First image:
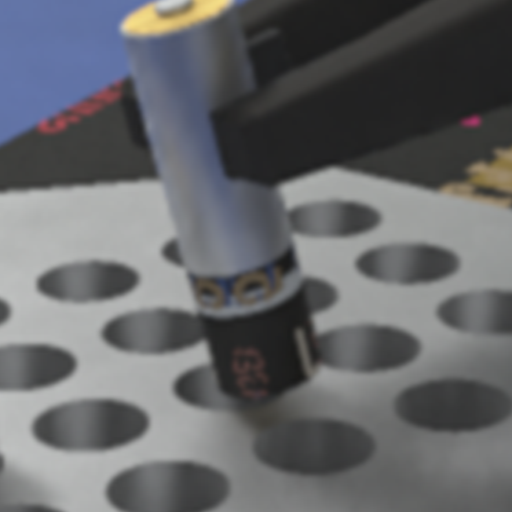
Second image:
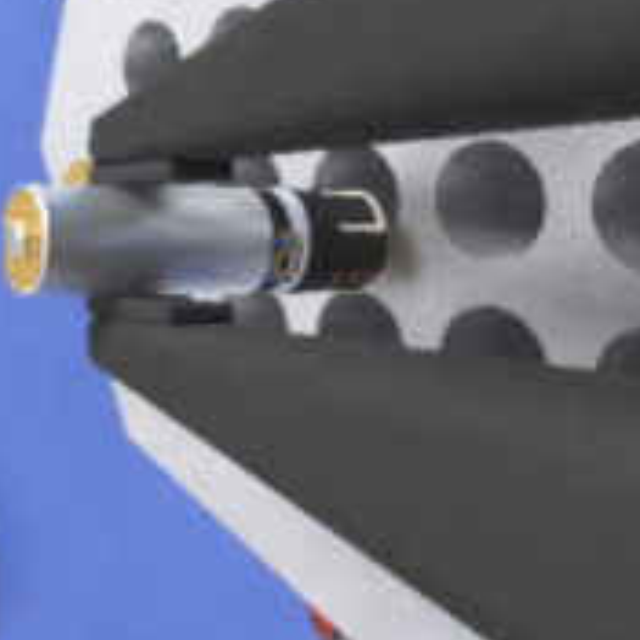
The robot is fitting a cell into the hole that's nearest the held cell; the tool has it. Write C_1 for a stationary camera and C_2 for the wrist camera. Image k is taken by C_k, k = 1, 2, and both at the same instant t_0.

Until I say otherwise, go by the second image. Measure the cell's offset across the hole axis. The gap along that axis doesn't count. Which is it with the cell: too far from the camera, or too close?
Too close to the camera, 1.8 mm.
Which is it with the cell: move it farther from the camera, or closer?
Move it farther from the camera, 1.8 mm.
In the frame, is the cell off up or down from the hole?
down
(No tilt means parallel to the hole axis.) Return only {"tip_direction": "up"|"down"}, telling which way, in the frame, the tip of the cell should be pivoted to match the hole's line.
{"tip_direction": "up"}
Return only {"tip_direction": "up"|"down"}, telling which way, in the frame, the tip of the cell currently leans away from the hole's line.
{"tip_direction": "down"}
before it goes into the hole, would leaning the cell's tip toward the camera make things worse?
yes
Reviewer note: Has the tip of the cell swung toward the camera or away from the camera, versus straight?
The tip has swung 10° toward the camera.
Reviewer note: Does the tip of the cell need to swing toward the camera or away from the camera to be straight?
The tip needs to swing 10° away from the camera.
